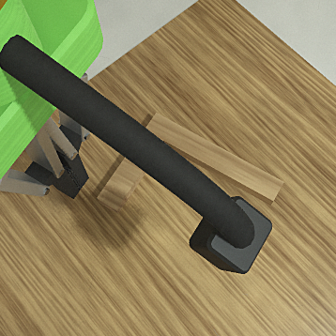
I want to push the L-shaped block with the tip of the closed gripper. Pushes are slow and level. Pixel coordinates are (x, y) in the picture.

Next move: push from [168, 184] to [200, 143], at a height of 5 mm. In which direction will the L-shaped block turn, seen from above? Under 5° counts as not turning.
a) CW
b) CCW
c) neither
c
